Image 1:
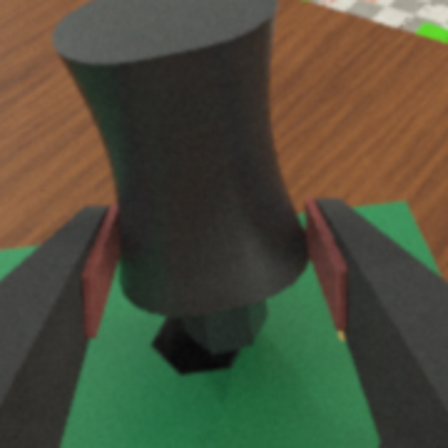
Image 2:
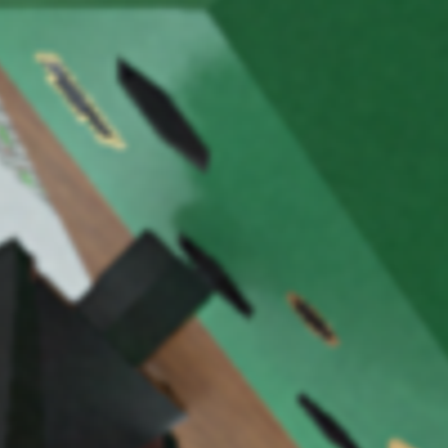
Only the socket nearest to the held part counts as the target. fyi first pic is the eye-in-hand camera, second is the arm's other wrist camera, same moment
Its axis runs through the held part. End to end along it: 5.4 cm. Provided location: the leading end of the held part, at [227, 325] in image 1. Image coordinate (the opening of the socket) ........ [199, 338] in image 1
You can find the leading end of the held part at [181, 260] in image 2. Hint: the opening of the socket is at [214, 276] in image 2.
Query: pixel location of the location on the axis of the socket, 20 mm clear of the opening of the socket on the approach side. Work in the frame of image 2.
[98, 381]
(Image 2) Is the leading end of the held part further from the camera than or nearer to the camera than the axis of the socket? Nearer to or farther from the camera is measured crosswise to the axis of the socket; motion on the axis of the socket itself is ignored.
nearer
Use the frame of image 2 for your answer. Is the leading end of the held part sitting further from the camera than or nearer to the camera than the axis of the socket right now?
nearer
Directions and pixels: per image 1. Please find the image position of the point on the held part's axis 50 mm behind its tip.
[170, 44]
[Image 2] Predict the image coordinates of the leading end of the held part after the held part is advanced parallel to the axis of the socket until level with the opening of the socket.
[194, 249]
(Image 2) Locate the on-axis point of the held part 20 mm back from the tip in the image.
[72, 374]
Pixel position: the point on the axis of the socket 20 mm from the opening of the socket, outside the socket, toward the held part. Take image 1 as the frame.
[195, 247]
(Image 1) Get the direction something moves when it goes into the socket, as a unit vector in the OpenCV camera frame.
[0.03, 0.78, 0.62]
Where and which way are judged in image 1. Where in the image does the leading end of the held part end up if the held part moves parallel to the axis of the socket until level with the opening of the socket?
[227, 334]
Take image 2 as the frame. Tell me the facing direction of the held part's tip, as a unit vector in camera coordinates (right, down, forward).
[0.69, -0.72, -0.06]
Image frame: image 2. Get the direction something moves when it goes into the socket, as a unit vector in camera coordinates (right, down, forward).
[0.74, -0.67, 0.09]
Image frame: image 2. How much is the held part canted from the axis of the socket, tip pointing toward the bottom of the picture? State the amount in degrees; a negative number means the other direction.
-4
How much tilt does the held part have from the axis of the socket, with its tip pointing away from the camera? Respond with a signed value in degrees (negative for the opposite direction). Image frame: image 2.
-9
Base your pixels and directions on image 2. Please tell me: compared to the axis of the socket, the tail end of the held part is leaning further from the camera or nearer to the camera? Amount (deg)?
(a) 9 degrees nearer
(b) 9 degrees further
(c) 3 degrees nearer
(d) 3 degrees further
b
